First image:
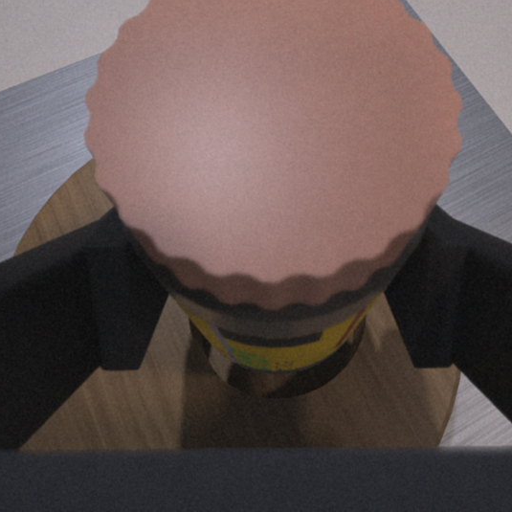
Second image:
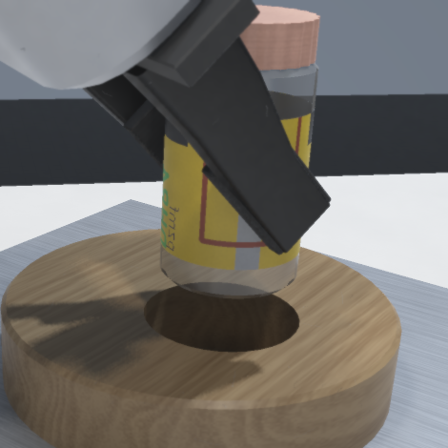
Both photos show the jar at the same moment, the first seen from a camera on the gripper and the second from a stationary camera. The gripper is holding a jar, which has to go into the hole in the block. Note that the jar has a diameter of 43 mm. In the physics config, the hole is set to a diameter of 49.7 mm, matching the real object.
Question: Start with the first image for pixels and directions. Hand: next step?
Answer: It's lined up and straight, so slide it straight in.
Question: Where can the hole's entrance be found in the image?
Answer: (277, 304)
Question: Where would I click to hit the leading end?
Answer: (277, 286)
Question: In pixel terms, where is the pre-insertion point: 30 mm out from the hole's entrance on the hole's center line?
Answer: (277, 274)
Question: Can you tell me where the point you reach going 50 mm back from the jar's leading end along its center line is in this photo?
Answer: (275, 207)
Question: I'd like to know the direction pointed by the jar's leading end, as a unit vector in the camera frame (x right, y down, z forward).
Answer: [0.00, 0.37, 0.93]
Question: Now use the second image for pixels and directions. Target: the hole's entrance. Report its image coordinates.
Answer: (221, 314)
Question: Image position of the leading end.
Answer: (227, 272)
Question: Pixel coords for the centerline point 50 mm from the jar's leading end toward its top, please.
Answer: (238, 115)
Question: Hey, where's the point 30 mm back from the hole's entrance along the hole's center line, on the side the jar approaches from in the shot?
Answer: (227, 226)
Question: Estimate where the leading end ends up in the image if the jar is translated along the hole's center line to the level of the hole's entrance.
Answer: (224, 313)
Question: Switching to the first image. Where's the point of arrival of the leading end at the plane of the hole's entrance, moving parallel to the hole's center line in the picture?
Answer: (277, 300)
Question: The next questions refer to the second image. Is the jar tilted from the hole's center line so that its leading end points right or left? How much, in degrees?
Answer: 0°
